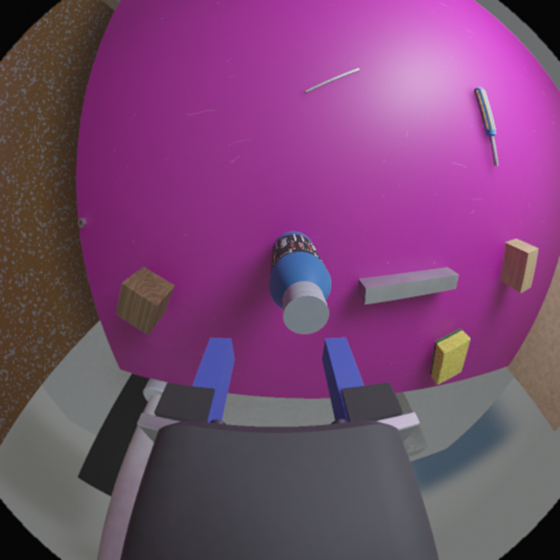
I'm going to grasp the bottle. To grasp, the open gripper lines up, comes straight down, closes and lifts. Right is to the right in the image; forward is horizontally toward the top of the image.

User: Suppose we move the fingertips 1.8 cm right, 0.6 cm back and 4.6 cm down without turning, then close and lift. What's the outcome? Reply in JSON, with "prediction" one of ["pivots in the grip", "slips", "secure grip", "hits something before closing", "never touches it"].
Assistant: {"prediction": "secure grip"}

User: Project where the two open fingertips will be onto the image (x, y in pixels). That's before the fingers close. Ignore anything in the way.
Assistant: (270, 310) and (335, 310)
